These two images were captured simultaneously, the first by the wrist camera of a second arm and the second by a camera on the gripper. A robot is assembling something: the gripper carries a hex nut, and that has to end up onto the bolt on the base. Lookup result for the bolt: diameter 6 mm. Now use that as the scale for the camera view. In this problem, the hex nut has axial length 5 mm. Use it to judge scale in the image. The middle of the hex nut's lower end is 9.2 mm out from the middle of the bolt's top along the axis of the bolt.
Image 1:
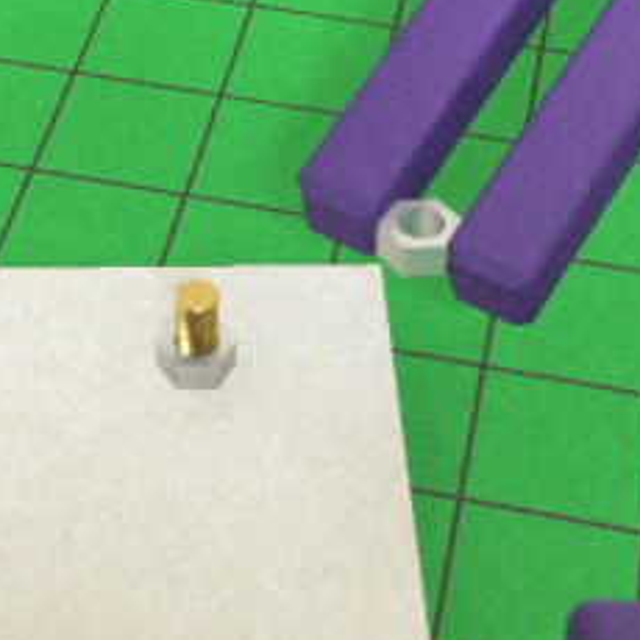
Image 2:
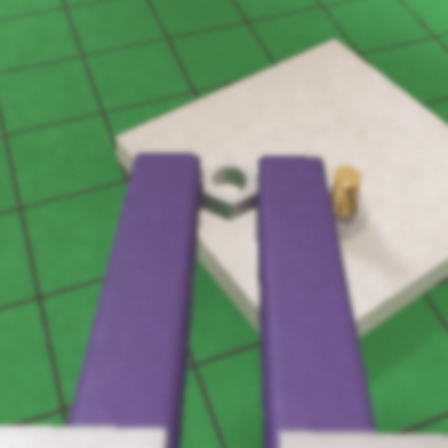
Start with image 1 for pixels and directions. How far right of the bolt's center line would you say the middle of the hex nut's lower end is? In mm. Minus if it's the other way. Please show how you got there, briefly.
Bottom at (419, 253), bolt at (197, 293)
Gap along the axis ≈ 9.2 mm
Pushed straight on, it lands at (413, 302)
Its miss has a component of 216.2 px right
Scale that way ≈ 7.5 px/mm
Offset = 216.2 / 7.5 = 28.8 mm
=> 28.8
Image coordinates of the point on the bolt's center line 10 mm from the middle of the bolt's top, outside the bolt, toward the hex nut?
(198, 239)
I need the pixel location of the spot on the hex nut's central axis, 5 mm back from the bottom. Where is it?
(420, 223)
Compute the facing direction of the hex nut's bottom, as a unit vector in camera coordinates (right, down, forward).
[0.03, 0.78, 0.63]
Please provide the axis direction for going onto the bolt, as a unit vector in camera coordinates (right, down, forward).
[0.00, 0.73, 0.69]
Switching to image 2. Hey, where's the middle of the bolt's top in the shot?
(347, 174)
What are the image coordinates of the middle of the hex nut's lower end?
(227, 198)
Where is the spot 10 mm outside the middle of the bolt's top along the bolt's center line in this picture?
(352, 139)
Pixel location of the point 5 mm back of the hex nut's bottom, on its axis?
(229, 179)
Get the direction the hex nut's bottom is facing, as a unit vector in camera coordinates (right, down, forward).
[-0.10, 0.79, 0.60]
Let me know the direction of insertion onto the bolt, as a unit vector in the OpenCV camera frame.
[-0.03, 0.82, 0.57]
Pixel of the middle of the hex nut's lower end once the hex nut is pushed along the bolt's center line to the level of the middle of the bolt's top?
(226, 231)
